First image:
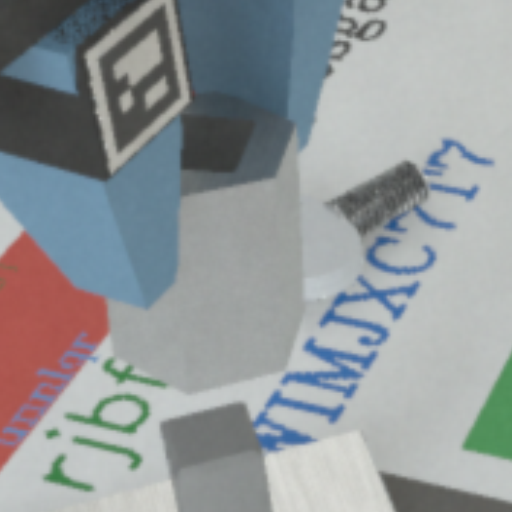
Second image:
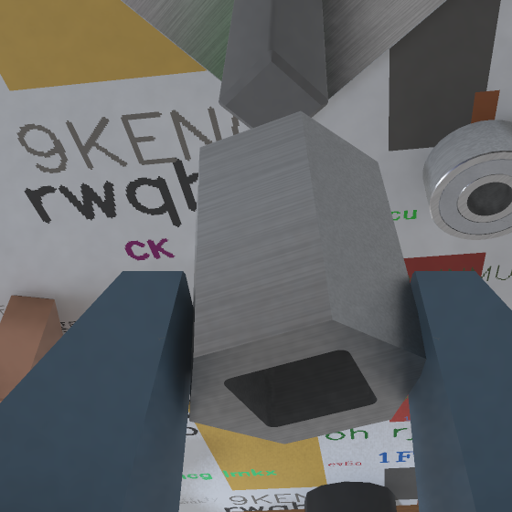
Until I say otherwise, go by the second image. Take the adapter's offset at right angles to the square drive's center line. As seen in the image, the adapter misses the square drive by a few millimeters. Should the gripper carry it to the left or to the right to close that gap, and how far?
To the left, 1.9 mm
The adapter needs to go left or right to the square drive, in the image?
Left
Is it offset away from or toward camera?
Away
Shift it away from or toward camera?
Toward
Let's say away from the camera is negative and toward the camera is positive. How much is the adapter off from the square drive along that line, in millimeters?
-1.7 mm
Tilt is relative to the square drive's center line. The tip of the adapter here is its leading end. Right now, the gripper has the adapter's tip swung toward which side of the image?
Left
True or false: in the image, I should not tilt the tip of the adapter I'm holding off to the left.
True
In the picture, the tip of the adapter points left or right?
left
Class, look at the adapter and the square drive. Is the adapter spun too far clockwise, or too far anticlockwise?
clockwise
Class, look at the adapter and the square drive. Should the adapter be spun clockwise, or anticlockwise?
anticlockwise
